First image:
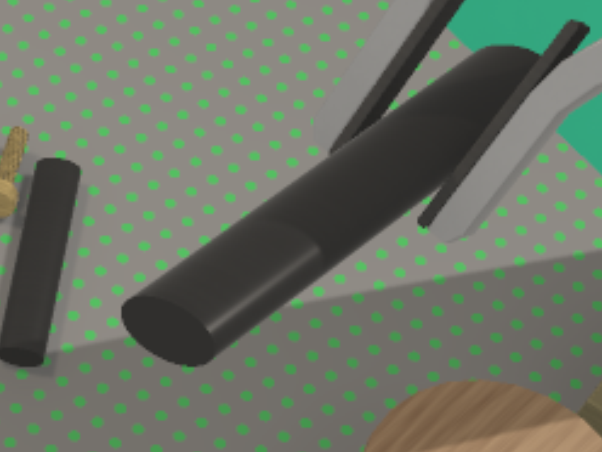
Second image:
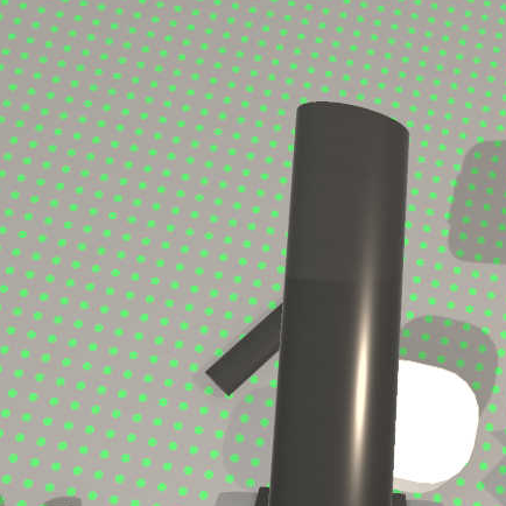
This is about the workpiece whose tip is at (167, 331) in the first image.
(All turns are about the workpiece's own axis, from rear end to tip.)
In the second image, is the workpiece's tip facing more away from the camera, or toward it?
away
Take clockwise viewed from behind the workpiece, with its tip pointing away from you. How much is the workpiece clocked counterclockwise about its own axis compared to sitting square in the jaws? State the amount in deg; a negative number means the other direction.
-22
